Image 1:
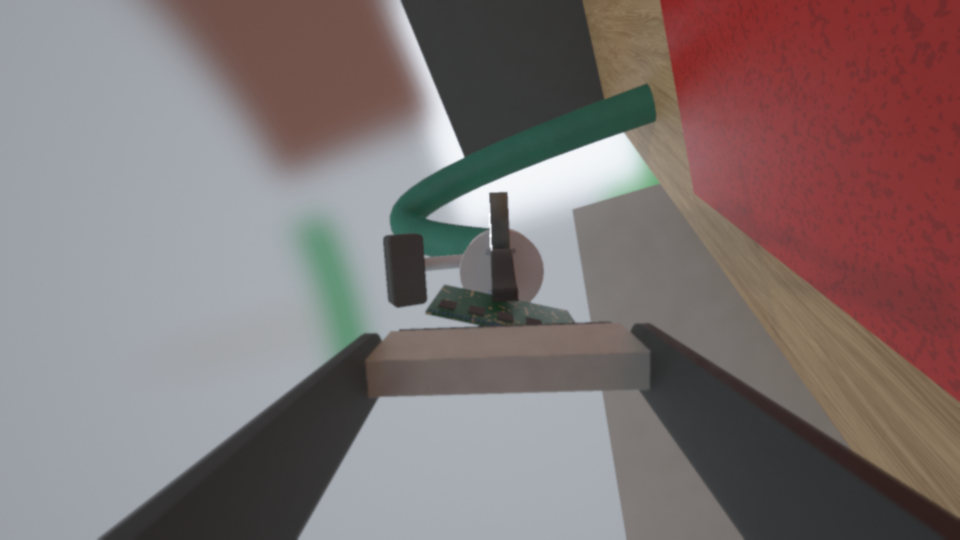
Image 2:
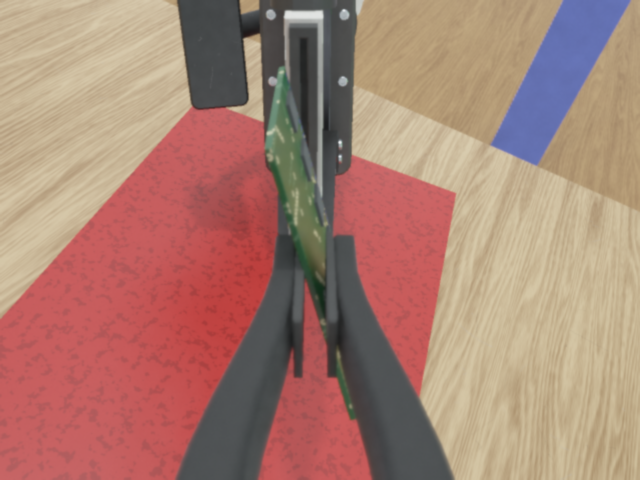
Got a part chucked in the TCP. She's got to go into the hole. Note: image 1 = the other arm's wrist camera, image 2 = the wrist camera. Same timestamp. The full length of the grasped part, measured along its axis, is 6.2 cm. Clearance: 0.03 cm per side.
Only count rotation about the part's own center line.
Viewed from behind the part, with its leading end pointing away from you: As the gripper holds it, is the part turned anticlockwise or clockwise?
anticlockwise

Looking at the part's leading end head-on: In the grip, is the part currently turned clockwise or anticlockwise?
clockwise

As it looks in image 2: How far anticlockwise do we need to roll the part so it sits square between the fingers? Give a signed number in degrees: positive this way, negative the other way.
-14.6

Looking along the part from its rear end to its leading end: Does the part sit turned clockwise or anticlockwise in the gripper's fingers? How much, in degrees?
anticlockwise, 14.6°
